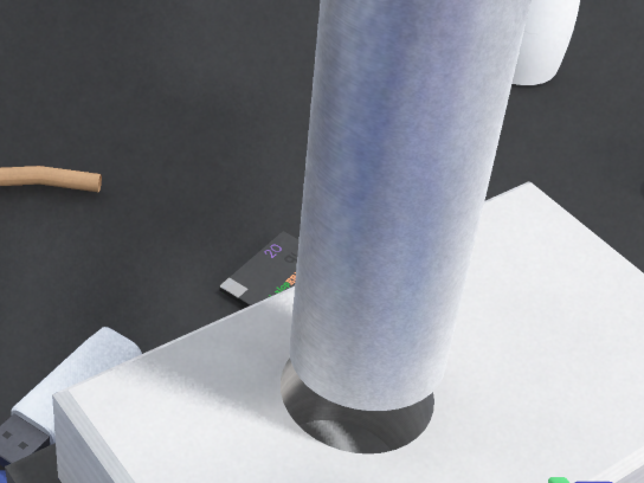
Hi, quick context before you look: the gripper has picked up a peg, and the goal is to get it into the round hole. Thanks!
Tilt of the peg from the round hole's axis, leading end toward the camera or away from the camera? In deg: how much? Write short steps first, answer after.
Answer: Leading end at (366, 360)
50 mm back along its center line: (413, 66)
If it were straight, that would be at (438, 86)
The difference has a component of 15.7 px away from the camera
At about 4.74 px/mm, that's 15.7 / 4.74 = 3.3 mm
Its top leans asin(3.3 / 50) = 4° that way, so its leading end points toward the camera
Answer: toward, 4 deg
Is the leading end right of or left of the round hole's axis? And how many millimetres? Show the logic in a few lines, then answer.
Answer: Leading end at (366, 360), round hole at (357, 390)
Gap along the axis ≈ 7.6 mm
Pushed straight in, it lands at (357, 391)
Its miss has a component of 0.9 px right
Scale that way ≈ 6.36 px/mm
Offset = 0.9 / 6.36 = 0.1 mm
Answer: right, 0.1 mm
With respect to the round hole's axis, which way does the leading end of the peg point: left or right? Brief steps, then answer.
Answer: Leading end at (366, 360)
50 mm back along its center line: (413, 66)
If it were straight, that would be at (438, 86)
The difference has a component of 30.5 px left
At about 8.41 px/mm, that's 30.5 / 8.41 = 3.6 mm
Its top leans asin(3.6 / 50) = 4° that way, so its leading end points right
Answer: right
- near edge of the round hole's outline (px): (341, 450)
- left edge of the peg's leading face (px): (299, 346)
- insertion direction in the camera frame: [-0.07, 0.65, 0.75]
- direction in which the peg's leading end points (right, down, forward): [-0.01, 0.72, 0.70]
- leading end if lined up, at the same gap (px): (365, 359)
